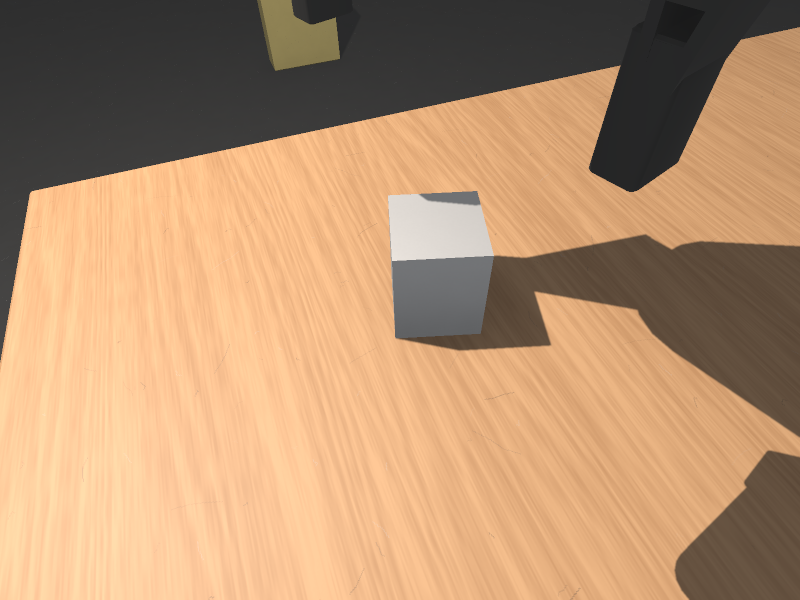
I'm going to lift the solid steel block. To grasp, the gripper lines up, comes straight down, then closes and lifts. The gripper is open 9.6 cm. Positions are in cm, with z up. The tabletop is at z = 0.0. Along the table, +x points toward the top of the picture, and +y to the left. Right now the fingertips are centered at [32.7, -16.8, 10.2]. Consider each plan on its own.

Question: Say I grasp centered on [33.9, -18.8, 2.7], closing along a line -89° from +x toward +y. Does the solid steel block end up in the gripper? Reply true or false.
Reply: true

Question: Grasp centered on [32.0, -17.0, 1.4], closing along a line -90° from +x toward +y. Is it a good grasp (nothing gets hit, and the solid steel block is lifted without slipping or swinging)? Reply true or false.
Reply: true

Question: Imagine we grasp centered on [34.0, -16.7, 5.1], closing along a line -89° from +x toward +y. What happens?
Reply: The fingers miss it, and close on air.
